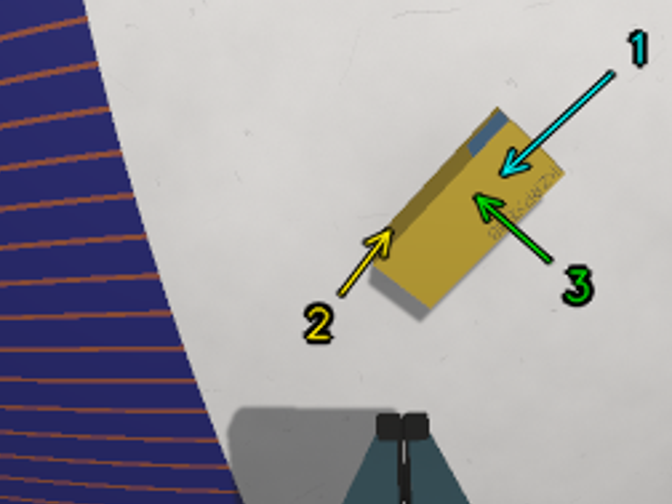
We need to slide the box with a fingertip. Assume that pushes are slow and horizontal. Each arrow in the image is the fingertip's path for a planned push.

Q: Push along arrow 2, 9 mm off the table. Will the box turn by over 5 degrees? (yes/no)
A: yes
